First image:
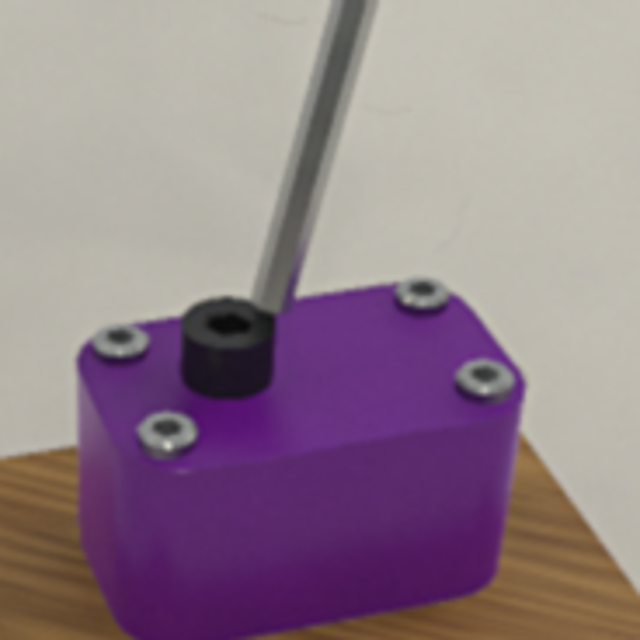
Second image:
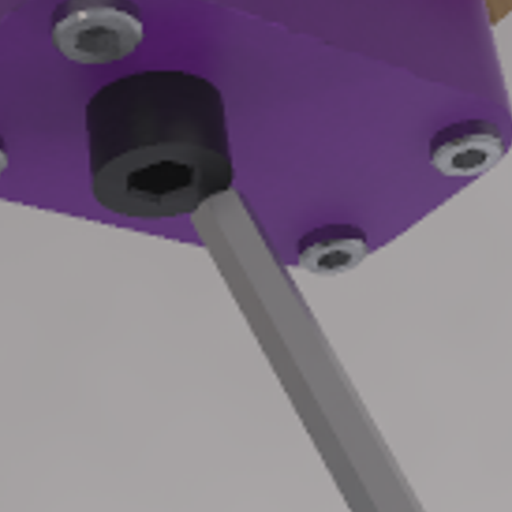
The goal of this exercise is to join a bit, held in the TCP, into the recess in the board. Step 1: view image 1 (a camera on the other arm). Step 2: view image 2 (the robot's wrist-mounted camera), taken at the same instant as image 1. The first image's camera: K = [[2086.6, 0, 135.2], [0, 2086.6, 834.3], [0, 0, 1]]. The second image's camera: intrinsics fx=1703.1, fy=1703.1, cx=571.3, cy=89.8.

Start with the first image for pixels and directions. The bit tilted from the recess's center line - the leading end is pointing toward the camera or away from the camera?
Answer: toward
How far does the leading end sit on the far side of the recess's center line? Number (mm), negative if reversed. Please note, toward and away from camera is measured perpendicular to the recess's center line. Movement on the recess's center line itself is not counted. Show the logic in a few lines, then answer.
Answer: The first image: leading end at x=269, y=308, recess at x=228, y=321
The second image: leading end at x=216, y=203, recess at x=163, y=182
Let g be the gap along the axis, d the offset away from the first image's camera, and s the offset to the right in the first image
s ≈ 4.3 mm
In the first image it looks 1.5 mm out along the axis: 0.85 g + 0.52 d - 0.01 s = 1.5
In the second image it looks 3.7 mm across the axis (right is positive): 0.84 d + 0.54 s = 3.7
Solving: g = 0.8 mm, d = 1.6 mm
Final answer: 1.6
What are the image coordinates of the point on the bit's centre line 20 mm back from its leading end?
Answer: x=321, y=123
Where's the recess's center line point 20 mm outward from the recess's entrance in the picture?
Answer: x=235, y=148
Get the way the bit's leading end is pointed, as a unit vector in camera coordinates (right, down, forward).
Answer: [-0.23, 0.83, 0.51]
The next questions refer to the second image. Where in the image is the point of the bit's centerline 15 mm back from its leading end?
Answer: x=306, y=365
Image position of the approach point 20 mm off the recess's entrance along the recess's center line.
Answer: x=191, y=427
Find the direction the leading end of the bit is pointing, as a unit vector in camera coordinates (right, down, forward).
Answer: [-0.52, -0.76, 0.38]
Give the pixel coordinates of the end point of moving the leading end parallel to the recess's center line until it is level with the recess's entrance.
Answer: x=215, y=194
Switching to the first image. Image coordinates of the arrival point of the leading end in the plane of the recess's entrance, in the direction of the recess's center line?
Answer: x=269, y=314
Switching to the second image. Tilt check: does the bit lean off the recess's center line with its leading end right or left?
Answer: left
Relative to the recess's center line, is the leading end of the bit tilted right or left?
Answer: left
